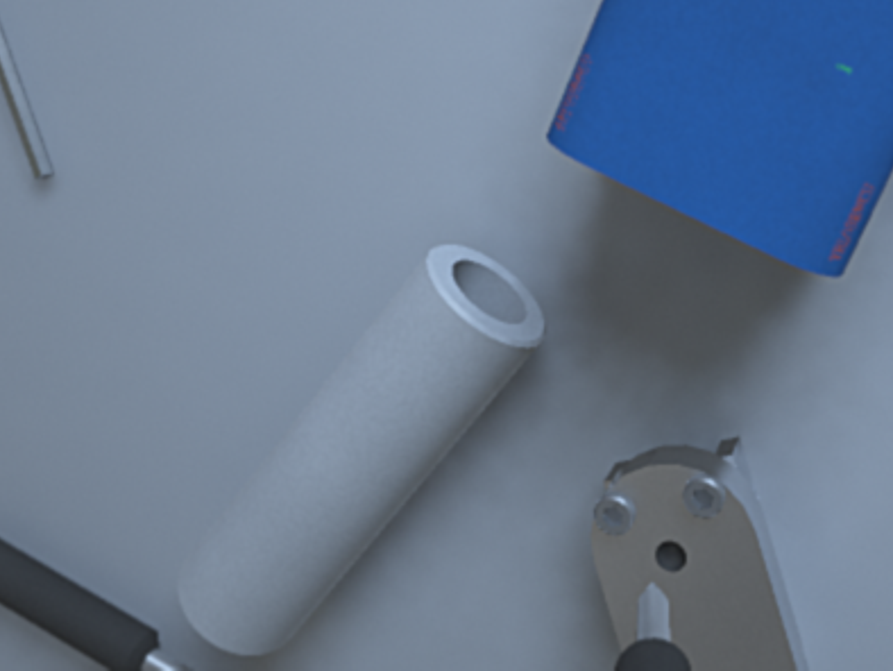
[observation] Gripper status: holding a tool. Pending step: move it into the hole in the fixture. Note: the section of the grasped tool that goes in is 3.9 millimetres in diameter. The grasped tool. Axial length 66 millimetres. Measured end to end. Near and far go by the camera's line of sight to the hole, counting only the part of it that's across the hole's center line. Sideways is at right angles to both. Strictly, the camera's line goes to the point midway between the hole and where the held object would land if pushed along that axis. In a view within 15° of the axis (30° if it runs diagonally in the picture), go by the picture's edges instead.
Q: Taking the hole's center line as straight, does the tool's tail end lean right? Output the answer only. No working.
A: yes
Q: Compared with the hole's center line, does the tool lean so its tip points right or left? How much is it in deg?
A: left, 10.1°
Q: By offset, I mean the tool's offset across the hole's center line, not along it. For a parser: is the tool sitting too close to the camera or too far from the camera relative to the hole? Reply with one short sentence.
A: It is too close to the camera.
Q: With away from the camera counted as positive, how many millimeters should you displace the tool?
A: 2.8 mm
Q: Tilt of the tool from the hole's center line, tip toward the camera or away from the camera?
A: away
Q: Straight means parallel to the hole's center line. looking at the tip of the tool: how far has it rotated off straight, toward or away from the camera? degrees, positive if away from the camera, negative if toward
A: +9.9°
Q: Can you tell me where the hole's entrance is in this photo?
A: [670, 556]
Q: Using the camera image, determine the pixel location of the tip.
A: [652, 584]
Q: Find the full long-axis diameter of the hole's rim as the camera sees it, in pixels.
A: 34 px
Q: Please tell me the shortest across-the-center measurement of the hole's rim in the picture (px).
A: 30 px
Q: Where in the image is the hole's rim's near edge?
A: [676, 542]
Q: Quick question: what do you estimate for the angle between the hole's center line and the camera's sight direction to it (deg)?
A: 30.2°
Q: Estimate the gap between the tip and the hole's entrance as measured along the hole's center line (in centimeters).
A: 1.29 cm
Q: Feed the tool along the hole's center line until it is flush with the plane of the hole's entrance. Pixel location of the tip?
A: [673, 537]
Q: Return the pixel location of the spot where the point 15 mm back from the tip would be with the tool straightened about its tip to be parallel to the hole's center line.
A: [623, 652]
